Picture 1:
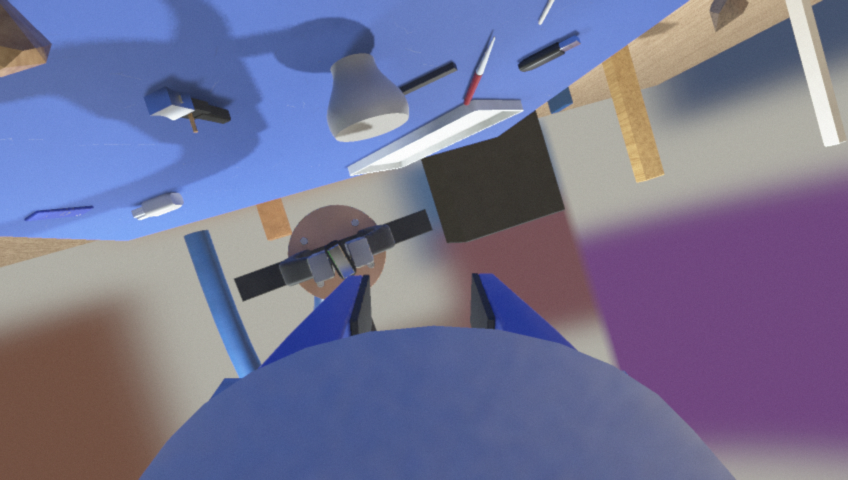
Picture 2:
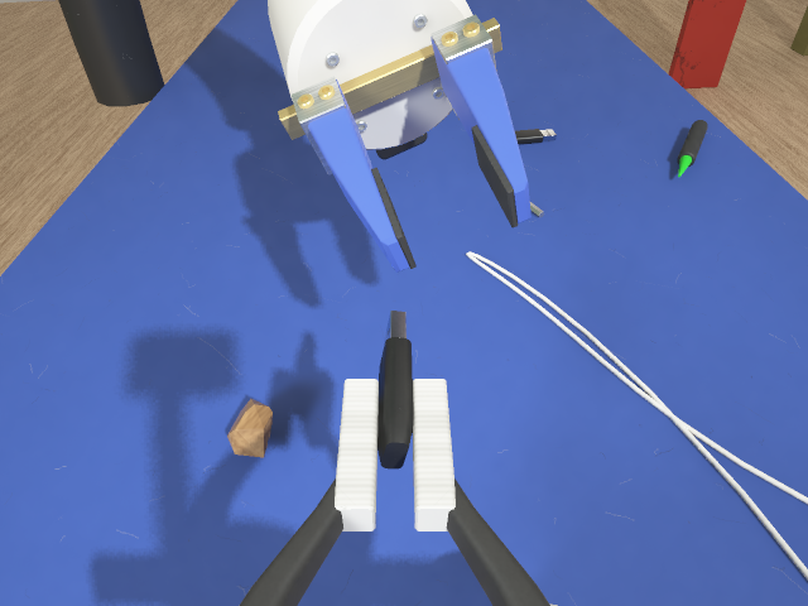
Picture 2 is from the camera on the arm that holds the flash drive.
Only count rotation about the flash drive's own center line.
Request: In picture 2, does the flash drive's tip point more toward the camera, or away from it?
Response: away
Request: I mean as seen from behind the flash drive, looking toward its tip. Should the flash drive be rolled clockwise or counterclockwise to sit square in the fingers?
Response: counterclockwise
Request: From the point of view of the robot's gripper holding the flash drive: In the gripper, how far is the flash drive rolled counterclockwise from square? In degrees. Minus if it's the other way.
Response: -10
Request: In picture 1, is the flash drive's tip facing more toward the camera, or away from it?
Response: toward
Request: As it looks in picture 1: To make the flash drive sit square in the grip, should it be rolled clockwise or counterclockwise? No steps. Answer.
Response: clockwise
